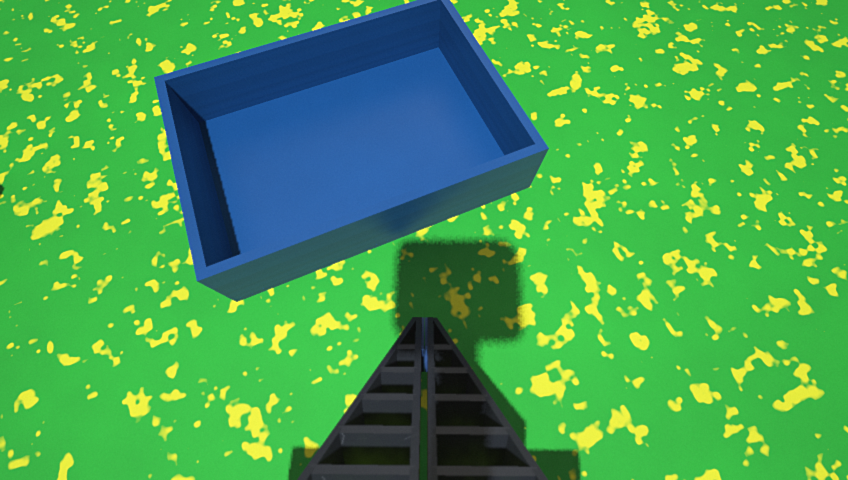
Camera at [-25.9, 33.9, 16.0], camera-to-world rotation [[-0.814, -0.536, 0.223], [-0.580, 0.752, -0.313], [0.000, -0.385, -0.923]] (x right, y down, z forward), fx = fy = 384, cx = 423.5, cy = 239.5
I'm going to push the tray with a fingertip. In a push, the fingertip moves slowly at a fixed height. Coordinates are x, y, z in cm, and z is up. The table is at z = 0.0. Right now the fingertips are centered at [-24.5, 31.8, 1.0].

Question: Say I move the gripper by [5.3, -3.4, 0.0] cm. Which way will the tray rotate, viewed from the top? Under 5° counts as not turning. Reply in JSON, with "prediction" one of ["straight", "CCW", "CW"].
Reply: {"prediction": "straight"}

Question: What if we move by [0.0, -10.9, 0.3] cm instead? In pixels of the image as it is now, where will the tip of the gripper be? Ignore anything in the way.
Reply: [559, 135]

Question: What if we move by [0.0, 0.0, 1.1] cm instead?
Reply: [424, 322]

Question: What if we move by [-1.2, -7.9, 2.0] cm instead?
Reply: [565, 172]

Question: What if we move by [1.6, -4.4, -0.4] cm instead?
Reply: [453, 226]
